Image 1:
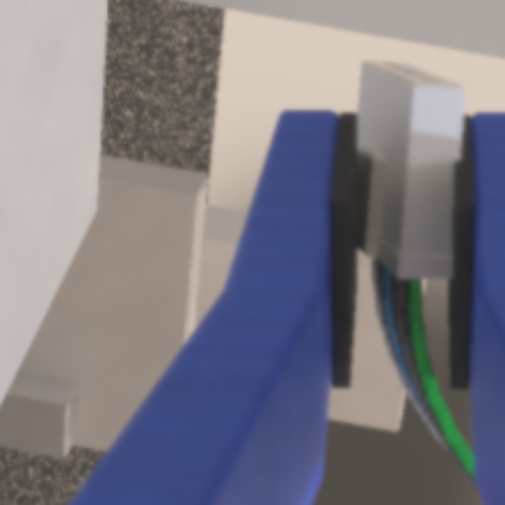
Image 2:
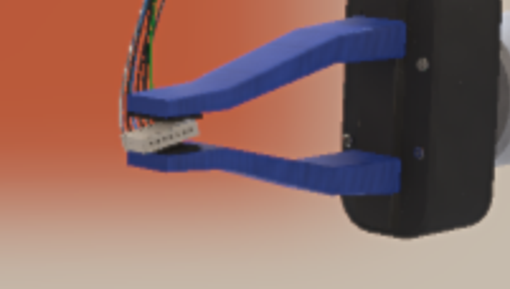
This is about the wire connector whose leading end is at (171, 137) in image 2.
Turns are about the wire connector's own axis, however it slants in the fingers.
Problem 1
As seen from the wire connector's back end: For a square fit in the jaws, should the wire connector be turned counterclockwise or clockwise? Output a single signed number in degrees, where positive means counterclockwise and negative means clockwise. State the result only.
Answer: 16

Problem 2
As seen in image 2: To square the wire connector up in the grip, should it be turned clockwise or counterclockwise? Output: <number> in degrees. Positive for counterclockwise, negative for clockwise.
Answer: -16
